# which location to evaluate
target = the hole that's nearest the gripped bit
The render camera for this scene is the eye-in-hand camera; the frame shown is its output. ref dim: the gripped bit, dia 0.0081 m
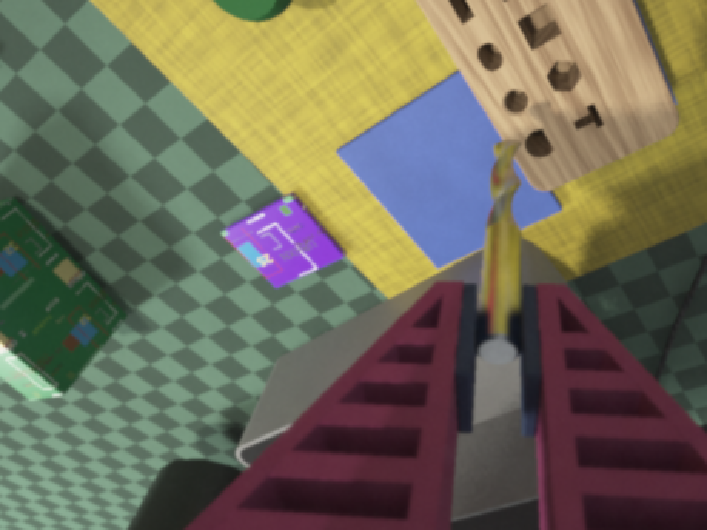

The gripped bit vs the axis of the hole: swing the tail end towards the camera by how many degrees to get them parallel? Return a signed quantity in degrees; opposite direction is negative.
2

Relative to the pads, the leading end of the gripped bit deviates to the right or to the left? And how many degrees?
Right, 1°

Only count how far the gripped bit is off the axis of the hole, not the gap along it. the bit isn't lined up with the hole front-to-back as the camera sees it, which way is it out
forward, toward the camera

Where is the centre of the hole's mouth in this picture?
(516, 102)

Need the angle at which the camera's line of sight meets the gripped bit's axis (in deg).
29°

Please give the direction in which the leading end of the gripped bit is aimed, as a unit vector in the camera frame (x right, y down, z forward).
[0.11, -0.64, 0.76]

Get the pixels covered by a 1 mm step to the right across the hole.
2.9

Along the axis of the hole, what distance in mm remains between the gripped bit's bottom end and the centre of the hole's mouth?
40.6 mm

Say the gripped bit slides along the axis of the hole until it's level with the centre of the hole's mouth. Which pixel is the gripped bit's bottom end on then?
(508, 89)

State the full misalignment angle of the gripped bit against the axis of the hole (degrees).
2°
